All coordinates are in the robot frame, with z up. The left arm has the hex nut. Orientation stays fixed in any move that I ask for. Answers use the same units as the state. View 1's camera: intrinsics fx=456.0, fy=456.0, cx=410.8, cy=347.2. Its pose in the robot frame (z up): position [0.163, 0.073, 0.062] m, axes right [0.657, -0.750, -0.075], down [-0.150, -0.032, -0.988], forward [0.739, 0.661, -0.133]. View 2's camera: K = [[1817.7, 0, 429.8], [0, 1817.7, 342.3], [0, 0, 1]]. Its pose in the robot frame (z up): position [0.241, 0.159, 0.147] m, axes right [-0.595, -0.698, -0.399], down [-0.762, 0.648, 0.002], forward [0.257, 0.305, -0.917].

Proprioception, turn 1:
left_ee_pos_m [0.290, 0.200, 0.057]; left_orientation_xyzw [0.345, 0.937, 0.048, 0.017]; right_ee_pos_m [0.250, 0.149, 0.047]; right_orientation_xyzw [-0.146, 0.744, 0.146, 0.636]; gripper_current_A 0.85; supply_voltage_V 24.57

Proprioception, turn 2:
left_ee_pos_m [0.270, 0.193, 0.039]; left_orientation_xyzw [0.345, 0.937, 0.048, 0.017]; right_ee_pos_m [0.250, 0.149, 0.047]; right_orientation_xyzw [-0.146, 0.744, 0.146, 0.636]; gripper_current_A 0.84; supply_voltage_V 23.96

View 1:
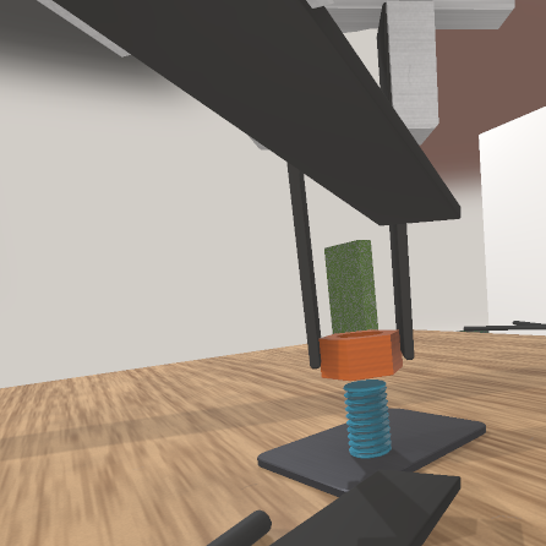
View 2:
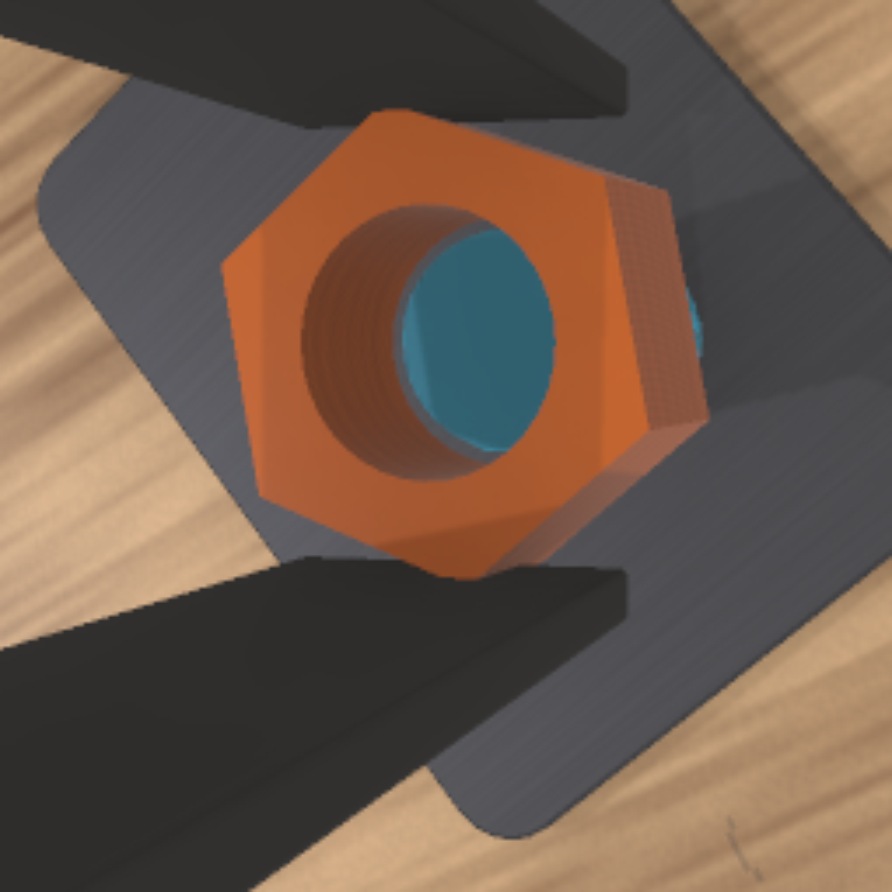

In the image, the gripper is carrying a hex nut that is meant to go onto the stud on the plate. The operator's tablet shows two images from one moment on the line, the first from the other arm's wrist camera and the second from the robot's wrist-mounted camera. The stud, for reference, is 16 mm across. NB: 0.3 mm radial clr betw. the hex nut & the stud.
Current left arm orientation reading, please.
[0.345, 0.937, 0.048, 0.017]
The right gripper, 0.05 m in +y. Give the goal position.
[0.250, 0.199, 0.047]
